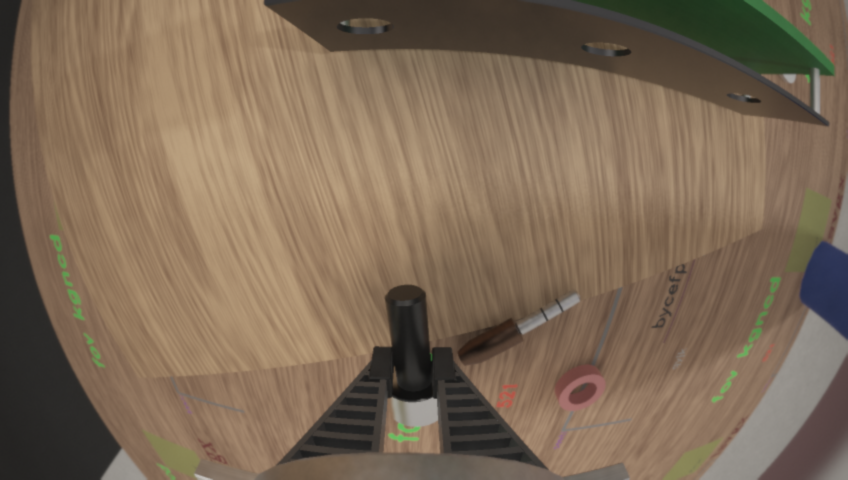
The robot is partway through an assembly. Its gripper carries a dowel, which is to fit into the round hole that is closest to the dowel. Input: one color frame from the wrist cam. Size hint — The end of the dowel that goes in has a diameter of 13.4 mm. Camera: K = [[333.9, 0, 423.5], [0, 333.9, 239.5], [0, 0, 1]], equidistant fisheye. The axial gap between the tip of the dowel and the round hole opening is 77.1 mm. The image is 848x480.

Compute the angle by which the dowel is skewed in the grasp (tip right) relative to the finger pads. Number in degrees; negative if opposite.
-5
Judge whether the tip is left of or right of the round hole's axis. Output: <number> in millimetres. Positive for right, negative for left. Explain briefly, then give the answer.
Tip at [404, 292], round hole at [365, 26]
Gap along the axis ≈ 77.1 mm
Pushed straight in, it lands at [408, 34]
Its miss has a component of 43.1 px right
Scale that way ≈ 3.81 px/mm
Offset = 43.1 / 3.81 = 11.3 mm
=> +11.3
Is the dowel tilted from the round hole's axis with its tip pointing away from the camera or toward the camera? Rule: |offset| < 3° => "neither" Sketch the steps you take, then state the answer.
If it were straight, the dowel would be seen about 119° from end-on
It's seen about 118° from end-on
Its rear end leans 119 - 118 = 1° toward the camera, so its tip points away from the camera
=> neither
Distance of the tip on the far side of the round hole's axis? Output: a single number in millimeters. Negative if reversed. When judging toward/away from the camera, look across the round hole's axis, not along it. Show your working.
Tip at [404, 292], round hole at [365, 26]
Gap along the axis ≈ 77.1 mm
Pushed straight in, it lands at [408, 34]
Its miss has a component of 6.9 px away from the camera
Scale that way ≈ 1.01 px/mm
Offset = 6.9 / 1.01 = 6.8 mm
=> +6.8
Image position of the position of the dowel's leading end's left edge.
[387, 294]
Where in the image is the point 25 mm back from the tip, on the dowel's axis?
[411, 353]
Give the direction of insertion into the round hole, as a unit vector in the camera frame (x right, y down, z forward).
[0.02, -0.94, -0.33]
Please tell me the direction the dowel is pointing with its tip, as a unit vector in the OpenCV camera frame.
[-0.07, -0.94, -0.33]
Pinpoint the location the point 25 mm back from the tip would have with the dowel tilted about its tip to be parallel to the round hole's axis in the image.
[405, 353]
